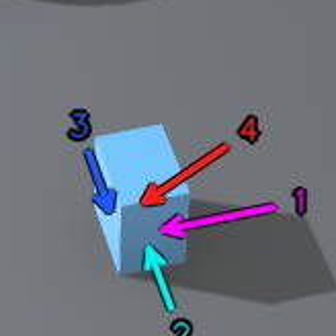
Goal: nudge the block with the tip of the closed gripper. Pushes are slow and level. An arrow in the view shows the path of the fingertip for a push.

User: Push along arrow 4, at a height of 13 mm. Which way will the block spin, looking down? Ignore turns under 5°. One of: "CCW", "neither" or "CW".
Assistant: CCW
